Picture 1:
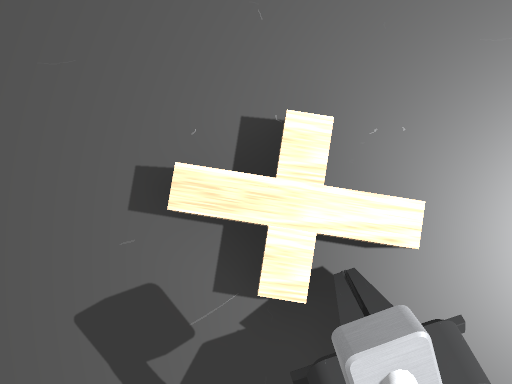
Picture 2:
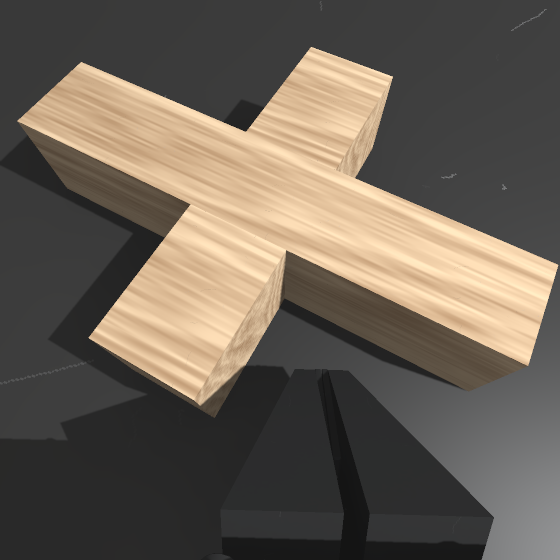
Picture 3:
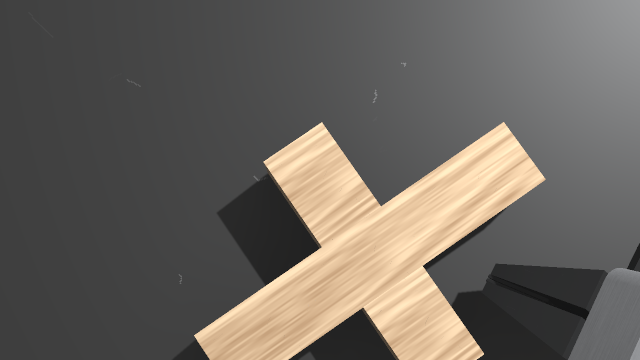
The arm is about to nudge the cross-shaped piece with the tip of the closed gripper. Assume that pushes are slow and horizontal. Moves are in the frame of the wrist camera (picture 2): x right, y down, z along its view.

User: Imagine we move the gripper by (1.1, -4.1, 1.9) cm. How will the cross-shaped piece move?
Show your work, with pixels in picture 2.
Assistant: The push goes from (319, 397) to (348, 245).
In picture 2, it goes mostly up.
The center of mass is at (266, 219). Projected to the push's height, it's at (266, 224).
The push's line passes right of the center of mass.
Pushing up, right of the center of mass, turns it counterclockwise.
Answer: It slides, and turns counterclockwise by about 20° (seen from above).

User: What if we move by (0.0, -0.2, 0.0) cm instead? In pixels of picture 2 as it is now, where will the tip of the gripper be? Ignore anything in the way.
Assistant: (319, 388)

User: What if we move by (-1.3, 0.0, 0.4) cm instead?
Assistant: (271, 392)
